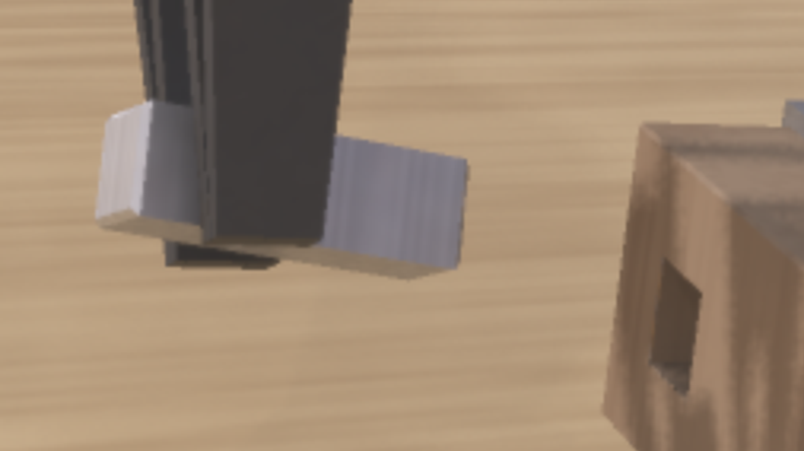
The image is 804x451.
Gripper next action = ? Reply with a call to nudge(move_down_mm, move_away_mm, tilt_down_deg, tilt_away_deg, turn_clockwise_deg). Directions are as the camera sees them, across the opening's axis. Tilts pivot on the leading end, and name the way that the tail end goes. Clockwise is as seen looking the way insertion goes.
nudge(7.4, 1.1, 8, 7, 25)

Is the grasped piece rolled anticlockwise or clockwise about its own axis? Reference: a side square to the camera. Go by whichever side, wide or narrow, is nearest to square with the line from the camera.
anticlockwise

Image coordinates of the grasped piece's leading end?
(443, 221)

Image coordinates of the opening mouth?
(674, 328)

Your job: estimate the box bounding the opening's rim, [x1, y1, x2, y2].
[648, 257, 701, 401]

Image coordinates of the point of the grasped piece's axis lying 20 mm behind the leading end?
(174, 173)

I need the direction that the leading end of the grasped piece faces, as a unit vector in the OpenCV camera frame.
[0.85, 0.14, 0.51]

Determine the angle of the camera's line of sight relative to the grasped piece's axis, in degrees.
66.2°

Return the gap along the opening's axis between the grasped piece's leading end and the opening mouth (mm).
17.9 mm

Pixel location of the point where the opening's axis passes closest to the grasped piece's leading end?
(438, 326)

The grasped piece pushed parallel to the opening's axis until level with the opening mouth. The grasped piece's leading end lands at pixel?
(681, 226)

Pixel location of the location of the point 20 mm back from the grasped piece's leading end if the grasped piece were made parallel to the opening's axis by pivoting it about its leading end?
(161, 215)
